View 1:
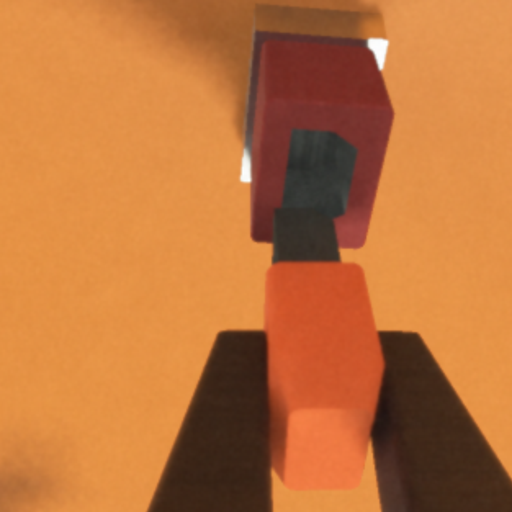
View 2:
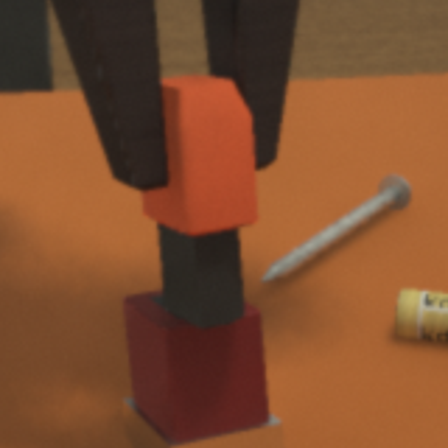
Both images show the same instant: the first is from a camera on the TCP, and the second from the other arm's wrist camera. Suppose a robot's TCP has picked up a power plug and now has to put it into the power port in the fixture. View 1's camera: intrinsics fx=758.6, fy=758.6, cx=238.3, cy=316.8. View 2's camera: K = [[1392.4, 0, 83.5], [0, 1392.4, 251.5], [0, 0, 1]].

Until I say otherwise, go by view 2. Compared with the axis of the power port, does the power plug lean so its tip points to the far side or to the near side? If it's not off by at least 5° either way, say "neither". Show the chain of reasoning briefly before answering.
If it were straight, the power plug would be seen about 73° from end-on
It's seen about 73° from end-on
Its rear end leans 73 - 73 = 0°
Answer: neither
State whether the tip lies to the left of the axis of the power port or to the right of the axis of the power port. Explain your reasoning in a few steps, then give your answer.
Tip at (207, 314), power port at (189, 303)
Gap along the axis ≈ 1.1 mm
Pushed straight in, it lands at (207, 320)
Its miss has a component of 16.9 px right
Scale that way ≈ 5.49 px/mm
Offset = 16.9 / 5.49 = 3.1 mm
Answer: Right
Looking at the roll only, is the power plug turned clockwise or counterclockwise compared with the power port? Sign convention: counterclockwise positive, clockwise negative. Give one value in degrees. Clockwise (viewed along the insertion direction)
4
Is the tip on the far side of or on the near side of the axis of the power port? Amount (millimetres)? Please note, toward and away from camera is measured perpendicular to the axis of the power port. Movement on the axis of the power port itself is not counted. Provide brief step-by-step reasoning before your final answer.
View 2: tip at (207, 314), power port at (189, 303)
View 1: tip at (301, 248), power port at (318, 180)
Let g be the gap along the axis, d the offset away from view 2's camera, and s the offset to the right in view 2
s ≈ 3.1 mm
In view 2 it looks -2.3 mm out along the axis: 0.96 g + 0.28 d = -2.3
In view 1 it looks 10.4 mm out along the axis: 0.53 g - 0.7 d + 0.48 s = 10.4
Solving: g = 1.1 mm, d = -11.9 mm
Answer: Near side, 11.9 mm
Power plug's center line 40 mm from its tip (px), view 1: (324, 440)
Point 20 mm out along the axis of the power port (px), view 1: (329, 259)
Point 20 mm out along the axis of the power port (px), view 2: (178, 198)
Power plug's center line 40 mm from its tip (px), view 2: (189, 91)
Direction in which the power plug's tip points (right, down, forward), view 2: [0.10, 0.97, 0.23]
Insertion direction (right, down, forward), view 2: [0.11, 0.96, 0.24]
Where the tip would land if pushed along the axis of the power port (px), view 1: (301, 244)
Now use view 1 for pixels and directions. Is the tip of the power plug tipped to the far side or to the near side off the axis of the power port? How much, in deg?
0°
